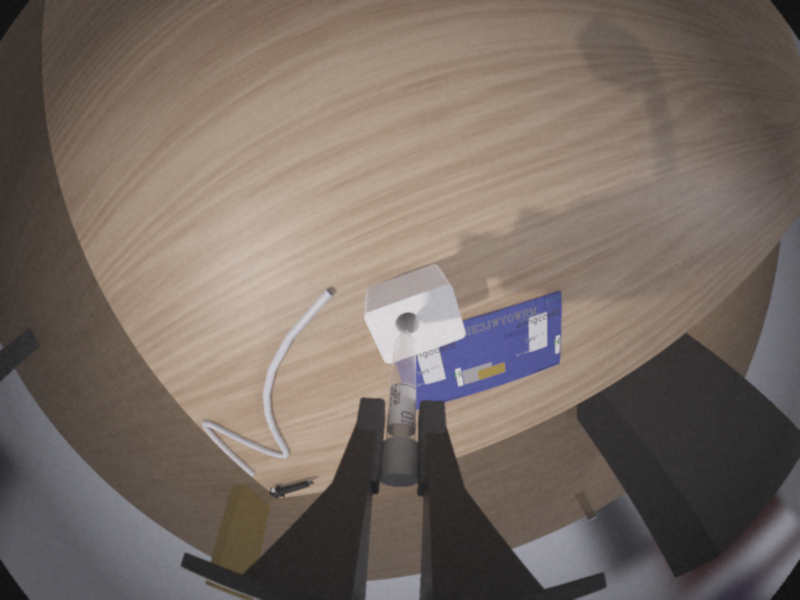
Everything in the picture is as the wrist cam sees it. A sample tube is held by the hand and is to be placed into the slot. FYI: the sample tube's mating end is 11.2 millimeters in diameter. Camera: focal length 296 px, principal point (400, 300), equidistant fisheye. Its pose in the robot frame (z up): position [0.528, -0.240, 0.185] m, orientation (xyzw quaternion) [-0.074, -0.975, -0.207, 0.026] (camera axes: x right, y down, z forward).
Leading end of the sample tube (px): (405, 331)
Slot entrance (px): (407, 323)
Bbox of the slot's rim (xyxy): [395, 312, 420, 334]
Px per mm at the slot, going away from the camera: 1.5
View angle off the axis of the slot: 29°
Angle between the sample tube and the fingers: 0°
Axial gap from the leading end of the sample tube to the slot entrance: 11.8 mm
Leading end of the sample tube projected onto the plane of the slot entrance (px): (403, 321)
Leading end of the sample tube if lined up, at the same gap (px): (410, 334)
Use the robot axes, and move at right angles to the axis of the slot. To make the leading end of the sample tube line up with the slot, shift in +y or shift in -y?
+y
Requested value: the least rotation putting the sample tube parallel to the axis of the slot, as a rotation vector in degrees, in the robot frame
[9, -8, 0]
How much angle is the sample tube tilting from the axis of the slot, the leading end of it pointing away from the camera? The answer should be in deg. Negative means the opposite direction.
-8
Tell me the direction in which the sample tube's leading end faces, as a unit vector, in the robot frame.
[-0.14, -0.15, -0.98]
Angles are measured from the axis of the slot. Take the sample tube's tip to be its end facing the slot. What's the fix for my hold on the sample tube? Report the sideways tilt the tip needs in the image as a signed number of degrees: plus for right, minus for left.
-9°
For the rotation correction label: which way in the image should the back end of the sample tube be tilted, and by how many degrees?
Right, 9°
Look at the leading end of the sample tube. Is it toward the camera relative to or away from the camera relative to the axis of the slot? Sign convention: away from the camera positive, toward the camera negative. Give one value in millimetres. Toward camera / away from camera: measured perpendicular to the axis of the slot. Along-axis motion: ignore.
-2.0
